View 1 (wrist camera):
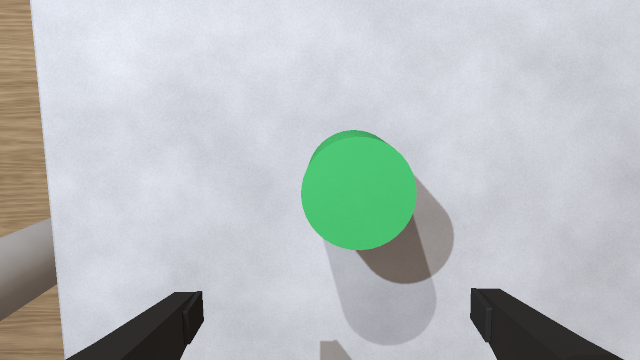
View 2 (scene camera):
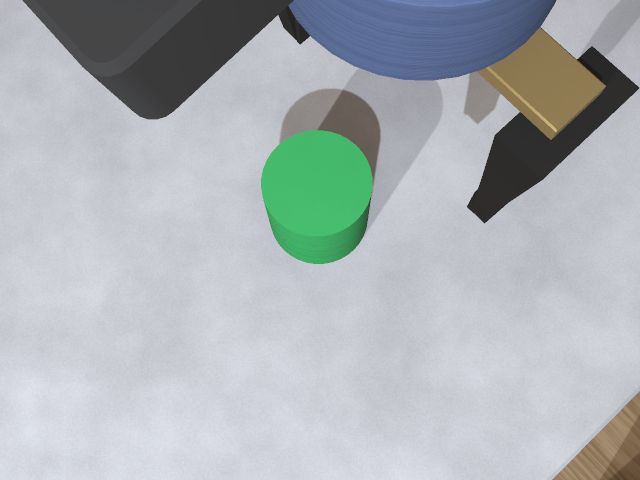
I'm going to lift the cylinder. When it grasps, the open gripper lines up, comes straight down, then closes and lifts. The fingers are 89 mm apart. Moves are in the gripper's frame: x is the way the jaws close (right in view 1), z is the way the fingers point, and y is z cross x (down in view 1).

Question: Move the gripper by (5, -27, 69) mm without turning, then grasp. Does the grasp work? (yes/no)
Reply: yes
